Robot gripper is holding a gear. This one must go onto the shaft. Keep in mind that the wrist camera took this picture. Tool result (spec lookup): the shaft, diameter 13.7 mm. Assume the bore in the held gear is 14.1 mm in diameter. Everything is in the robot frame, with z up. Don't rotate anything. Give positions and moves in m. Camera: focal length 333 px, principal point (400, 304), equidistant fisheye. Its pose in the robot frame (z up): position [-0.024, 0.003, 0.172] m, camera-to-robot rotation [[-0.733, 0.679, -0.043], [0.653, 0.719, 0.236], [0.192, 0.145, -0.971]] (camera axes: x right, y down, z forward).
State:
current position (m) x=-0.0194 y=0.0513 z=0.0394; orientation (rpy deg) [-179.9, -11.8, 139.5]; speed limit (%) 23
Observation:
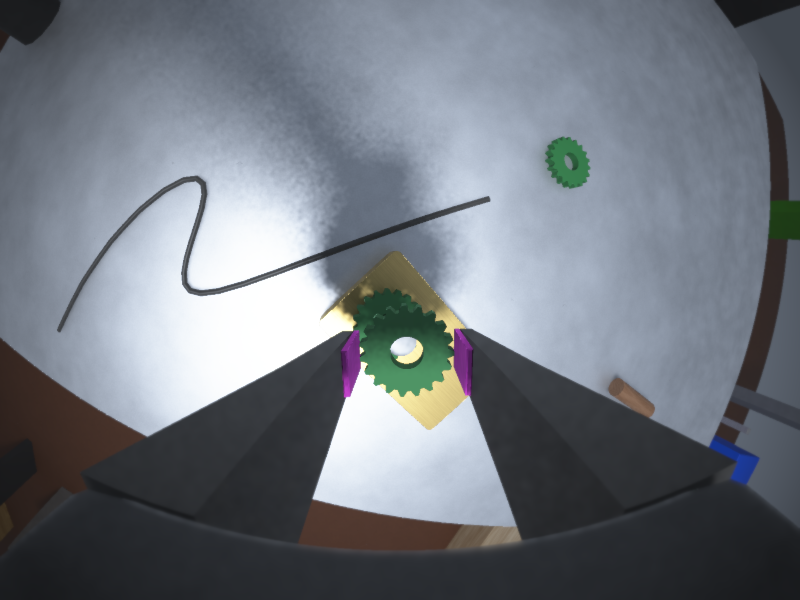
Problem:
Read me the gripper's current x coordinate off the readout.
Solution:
-0.0194 m
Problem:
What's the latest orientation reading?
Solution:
[-179.9, -11.8, 139.5]
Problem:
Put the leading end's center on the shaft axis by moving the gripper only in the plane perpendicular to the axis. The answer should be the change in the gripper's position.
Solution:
x=-0.0003 y=-0.0020 z=0.0000
